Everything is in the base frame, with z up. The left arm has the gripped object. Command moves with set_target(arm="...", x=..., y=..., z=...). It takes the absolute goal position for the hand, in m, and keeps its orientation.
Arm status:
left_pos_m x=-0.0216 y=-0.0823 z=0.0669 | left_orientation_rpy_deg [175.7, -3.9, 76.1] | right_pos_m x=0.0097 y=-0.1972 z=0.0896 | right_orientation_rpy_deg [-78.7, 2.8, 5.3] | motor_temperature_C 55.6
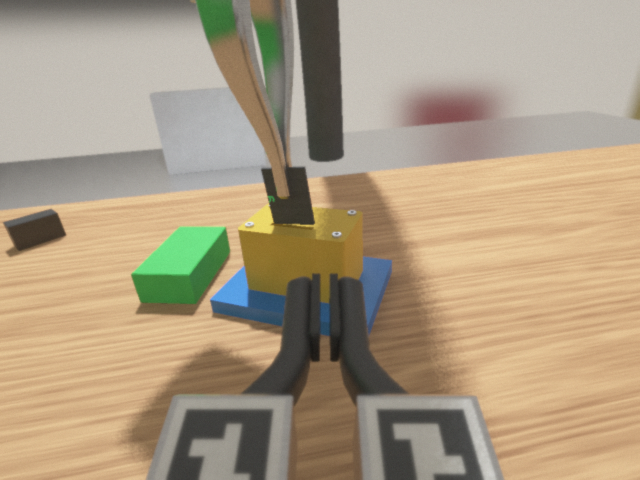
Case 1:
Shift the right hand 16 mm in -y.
set_target(arm="right", x=0.0097, y=-0.2132, z=0.0896)
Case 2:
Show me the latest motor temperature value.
55.6 C
